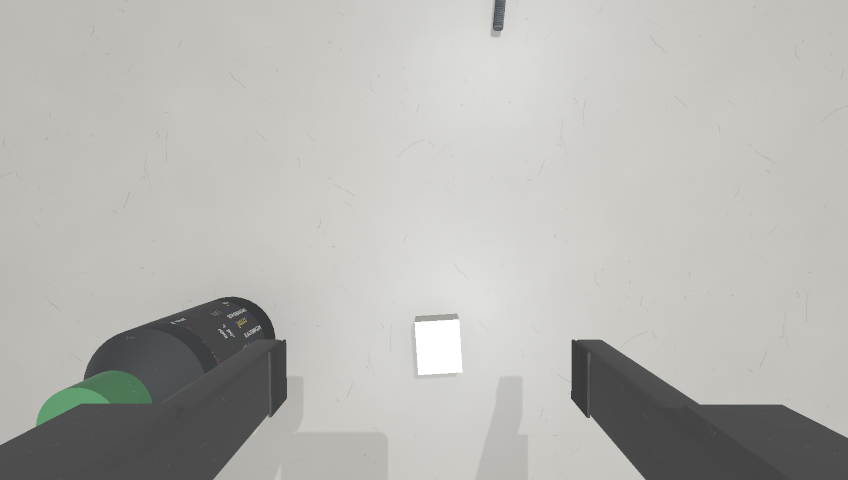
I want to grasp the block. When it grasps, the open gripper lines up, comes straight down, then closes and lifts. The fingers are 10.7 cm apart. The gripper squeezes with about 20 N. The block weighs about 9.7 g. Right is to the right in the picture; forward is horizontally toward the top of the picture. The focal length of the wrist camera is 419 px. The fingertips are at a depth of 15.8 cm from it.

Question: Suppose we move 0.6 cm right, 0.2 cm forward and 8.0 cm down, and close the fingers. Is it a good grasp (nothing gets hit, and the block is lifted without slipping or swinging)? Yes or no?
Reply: Yes
